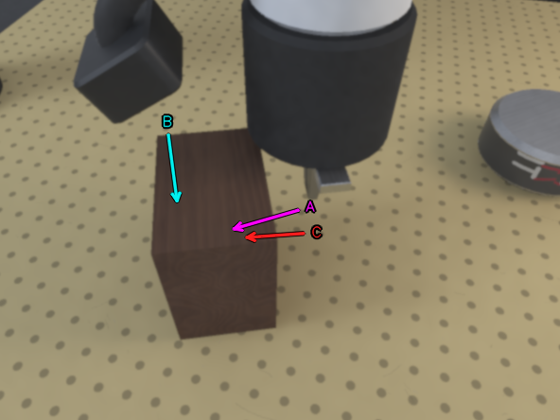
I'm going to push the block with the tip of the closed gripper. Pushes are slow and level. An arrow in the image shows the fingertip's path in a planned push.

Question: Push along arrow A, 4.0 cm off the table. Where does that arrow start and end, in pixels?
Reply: From (298, 210) to (234, 228)

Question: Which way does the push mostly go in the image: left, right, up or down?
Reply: left

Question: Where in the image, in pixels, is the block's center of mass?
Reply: (218, 234)

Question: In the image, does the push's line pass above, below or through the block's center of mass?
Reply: Through it

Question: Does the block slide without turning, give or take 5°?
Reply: Yes
